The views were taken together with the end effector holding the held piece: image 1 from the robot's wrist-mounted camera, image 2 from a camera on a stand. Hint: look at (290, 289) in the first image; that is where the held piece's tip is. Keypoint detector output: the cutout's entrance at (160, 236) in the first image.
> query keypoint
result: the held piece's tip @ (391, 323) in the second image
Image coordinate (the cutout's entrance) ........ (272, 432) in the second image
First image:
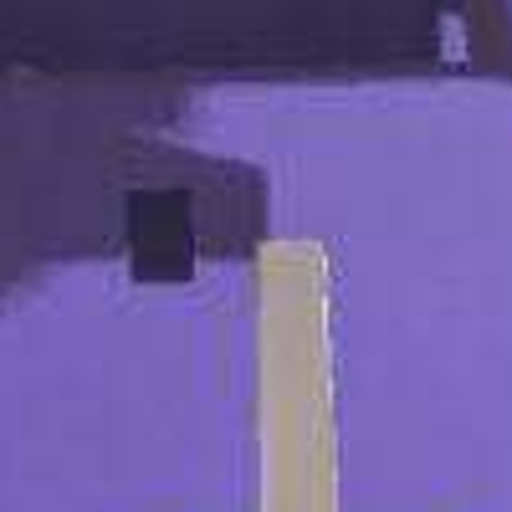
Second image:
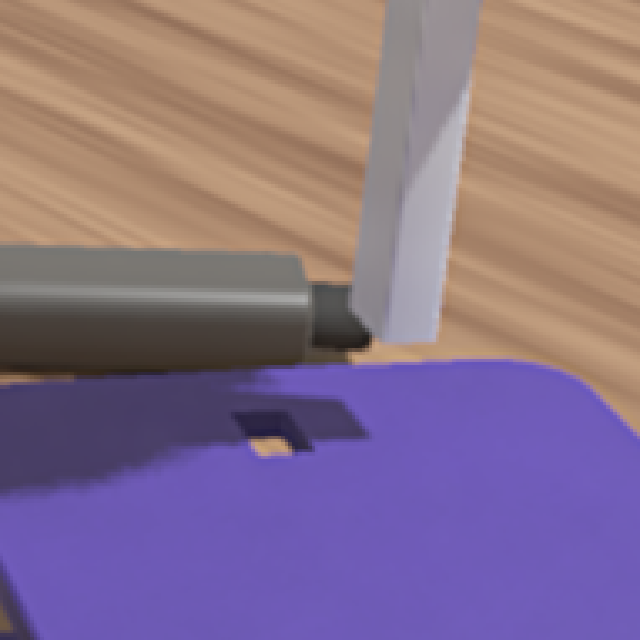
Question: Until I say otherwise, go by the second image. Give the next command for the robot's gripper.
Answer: Shift the held piece 9.5 mm left and 4.5 mm toward the camera. Then guide it straight in.
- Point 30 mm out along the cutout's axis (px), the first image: (152, 437)
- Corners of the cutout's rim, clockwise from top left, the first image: (124, 189), (191, 187), (195, 282), (129, 284)
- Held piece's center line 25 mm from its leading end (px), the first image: (297, 466)
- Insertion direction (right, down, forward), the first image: [0.00, -0.46, 0.89]
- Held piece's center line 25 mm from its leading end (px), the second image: (425, 60)
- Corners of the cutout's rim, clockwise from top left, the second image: (228, 412), (285, 409), (317, 452), (259, 455)
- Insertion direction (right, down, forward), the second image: [-0.04, 0.89, 0.45]
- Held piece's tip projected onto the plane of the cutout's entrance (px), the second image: (378, 423)
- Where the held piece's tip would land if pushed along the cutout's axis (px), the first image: (288, 226)
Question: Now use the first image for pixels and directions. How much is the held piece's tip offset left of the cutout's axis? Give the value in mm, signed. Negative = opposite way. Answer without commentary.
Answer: -10.5
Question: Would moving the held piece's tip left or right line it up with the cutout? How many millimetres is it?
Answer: Left, 10.5 mm
